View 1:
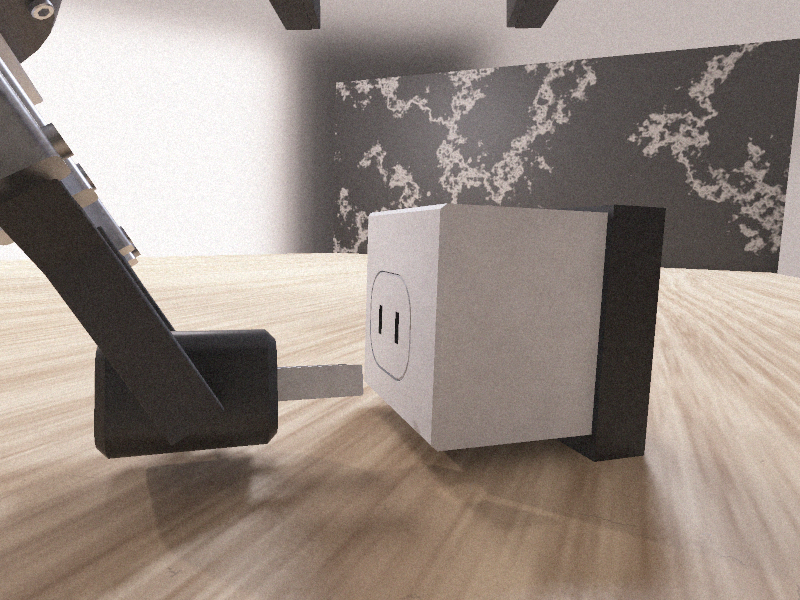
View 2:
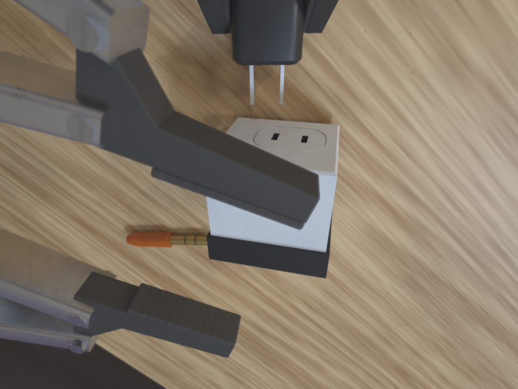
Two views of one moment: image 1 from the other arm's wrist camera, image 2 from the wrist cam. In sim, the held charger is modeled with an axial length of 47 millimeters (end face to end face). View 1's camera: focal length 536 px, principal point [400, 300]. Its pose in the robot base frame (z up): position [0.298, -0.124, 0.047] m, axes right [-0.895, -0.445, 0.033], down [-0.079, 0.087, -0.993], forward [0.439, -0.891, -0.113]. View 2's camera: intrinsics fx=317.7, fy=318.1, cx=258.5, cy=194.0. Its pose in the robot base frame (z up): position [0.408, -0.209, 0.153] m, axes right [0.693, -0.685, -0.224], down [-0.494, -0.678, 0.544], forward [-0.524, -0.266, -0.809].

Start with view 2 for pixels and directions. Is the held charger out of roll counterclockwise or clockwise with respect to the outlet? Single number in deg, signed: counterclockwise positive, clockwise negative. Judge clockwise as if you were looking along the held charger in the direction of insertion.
13
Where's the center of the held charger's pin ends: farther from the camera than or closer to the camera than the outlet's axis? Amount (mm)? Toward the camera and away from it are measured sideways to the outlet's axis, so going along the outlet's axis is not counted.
farther, 12 mm
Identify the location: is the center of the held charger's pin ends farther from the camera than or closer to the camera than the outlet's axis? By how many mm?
farther, 12 mm
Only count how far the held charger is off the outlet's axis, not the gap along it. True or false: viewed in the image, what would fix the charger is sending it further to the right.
True
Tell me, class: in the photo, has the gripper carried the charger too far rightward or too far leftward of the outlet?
It has carried it too far leftward.
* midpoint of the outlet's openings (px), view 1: [388, 323]
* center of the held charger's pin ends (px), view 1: [354, 378]
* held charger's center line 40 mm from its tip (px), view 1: [151, 390]
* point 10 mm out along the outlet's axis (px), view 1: [348, 324]
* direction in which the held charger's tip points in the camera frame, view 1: [0.94, -0.01, 0.33]
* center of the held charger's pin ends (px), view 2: [266, 102]
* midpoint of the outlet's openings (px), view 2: [289, 137]
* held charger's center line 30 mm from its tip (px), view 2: [267, 26]
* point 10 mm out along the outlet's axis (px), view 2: [290, 115]
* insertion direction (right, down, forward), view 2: [0.01, 0.83, 0.56]
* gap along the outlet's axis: 11 mm
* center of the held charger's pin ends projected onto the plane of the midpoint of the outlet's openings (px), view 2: [266, 127]
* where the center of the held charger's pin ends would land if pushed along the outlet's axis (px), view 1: [404, 375]
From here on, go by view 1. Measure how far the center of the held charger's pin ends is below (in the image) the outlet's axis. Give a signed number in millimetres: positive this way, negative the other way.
12
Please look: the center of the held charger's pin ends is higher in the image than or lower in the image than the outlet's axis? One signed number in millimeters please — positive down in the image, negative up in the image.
12
